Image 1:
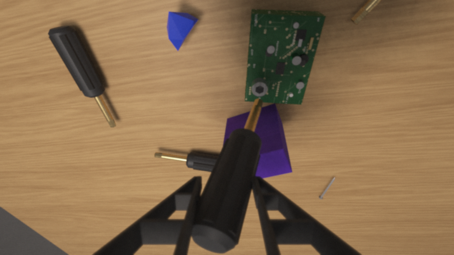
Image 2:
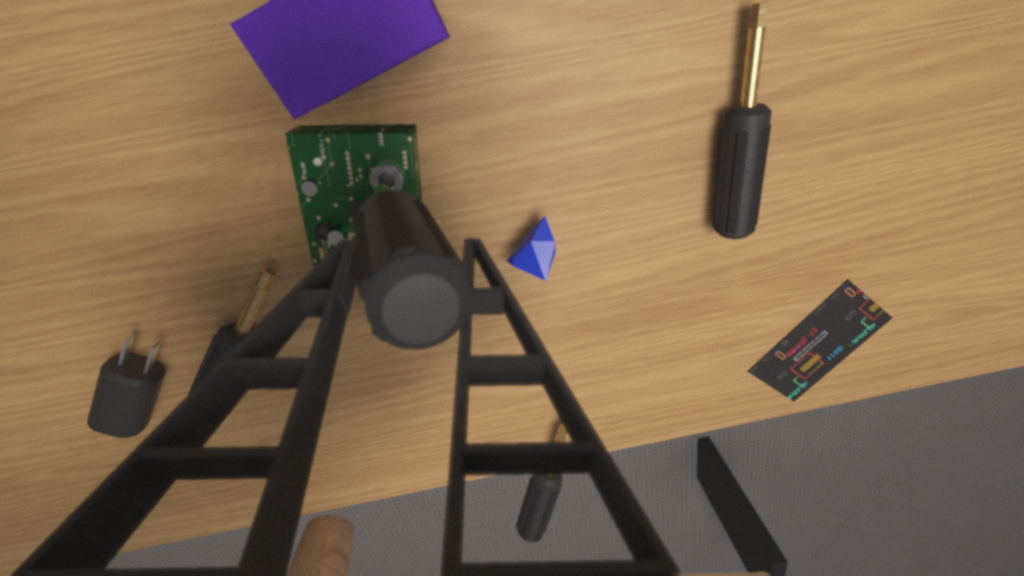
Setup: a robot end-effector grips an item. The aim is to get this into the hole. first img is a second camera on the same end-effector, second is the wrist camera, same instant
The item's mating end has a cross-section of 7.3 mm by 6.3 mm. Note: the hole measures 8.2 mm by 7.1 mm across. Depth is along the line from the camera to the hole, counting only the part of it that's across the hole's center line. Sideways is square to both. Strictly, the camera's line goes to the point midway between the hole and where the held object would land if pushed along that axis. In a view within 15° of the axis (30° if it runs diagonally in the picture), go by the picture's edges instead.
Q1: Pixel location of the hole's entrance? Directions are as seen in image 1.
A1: [259, 89]
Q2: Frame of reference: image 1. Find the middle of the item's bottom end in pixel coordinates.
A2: [258, 101]
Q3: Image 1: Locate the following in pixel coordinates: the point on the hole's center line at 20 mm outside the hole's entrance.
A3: [260, 101]
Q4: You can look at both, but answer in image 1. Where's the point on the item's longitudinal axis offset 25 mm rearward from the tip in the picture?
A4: [252, 120]
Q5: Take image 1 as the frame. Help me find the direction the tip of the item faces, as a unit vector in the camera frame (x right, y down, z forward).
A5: [0.30, -0.63, 0.72]
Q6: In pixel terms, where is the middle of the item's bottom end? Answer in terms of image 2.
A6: [382, 192]
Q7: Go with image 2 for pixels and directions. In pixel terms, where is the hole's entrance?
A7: [386, 180]
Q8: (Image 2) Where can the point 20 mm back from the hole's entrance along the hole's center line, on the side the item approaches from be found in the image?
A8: [379, 193]
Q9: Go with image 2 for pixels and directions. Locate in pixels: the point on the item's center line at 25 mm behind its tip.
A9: [387, 206]
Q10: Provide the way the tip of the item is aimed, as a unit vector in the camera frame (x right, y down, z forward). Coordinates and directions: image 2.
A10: [-0.31, -0.39, 0.87]
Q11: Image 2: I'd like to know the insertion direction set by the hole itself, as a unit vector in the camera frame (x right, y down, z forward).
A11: [-0.10, -0.47, 0.88]
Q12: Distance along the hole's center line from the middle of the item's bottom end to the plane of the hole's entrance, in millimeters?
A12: 20 mm
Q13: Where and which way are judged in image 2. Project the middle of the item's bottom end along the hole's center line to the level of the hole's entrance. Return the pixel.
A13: [388, 179]
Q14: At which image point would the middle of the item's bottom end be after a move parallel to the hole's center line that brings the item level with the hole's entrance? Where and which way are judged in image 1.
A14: [258, 90]
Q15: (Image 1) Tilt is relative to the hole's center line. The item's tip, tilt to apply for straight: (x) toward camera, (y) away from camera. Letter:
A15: y
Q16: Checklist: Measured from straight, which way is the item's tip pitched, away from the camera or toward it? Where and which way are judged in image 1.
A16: The tip is pitched 1.9° toward the camera.
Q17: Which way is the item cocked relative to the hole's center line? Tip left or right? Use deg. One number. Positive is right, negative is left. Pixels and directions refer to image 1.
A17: 12.7
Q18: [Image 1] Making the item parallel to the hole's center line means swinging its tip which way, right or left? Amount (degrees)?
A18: 12.7° left
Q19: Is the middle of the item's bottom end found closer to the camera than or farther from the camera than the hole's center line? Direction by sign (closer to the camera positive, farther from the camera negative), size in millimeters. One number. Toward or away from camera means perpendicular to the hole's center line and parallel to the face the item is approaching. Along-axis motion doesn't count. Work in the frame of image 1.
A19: 0
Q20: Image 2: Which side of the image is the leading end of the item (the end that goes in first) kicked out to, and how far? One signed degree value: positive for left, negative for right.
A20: 8.4°
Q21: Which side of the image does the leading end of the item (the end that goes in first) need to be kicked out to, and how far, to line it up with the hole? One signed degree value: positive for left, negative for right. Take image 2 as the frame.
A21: -8.4°
